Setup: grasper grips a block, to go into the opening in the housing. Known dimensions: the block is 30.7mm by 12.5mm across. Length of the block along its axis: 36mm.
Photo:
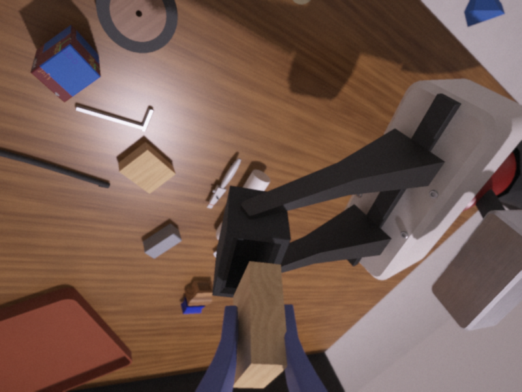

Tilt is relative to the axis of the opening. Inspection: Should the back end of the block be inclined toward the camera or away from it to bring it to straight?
The back end should be inclined 8° toward the camera.

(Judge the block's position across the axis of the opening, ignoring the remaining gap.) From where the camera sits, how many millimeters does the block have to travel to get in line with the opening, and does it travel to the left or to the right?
3 mm, to the left

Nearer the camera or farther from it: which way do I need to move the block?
Nearer the camera.

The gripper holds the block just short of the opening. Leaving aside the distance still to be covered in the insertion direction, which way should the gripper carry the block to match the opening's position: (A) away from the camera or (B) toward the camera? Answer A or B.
B

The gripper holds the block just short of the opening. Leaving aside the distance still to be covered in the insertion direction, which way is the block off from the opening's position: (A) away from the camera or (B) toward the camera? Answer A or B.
A

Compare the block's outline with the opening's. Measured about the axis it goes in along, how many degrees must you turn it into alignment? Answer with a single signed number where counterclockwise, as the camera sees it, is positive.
+2 degrees

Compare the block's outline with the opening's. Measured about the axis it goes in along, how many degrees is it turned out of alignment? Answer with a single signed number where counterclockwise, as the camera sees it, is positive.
-2 degrees

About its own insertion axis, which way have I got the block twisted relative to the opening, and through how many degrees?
Clockwise, through 2 degrees.

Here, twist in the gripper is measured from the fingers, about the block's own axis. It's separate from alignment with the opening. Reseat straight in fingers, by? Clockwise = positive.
-15°

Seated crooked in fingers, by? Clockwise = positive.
+15°
